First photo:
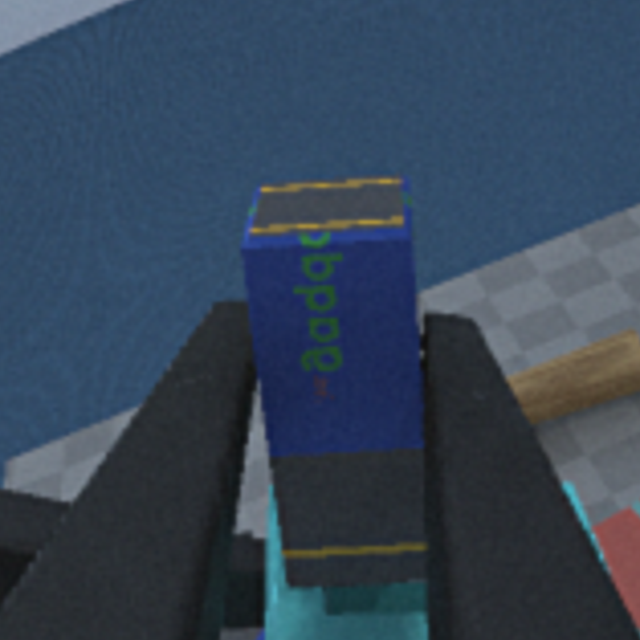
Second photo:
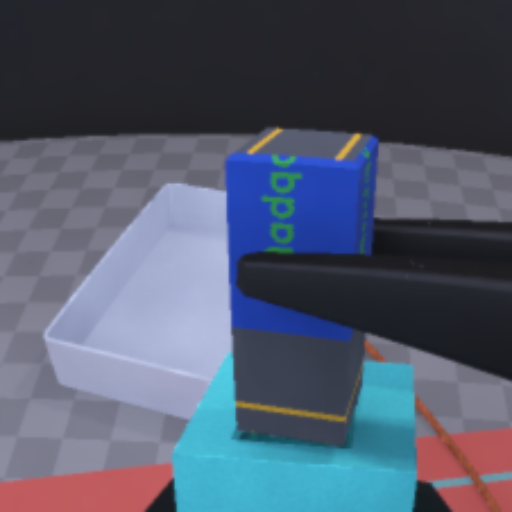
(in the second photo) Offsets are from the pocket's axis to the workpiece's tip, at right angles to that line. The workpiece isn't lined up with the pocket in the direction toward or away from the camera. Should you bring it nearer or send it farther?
Farther

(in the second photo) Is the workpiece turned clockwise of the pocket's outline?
Yes.

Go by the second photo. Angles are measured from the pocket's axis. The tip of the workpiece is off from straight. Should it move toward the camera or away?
toward

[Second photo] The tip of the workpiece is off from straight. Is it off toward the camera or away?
away
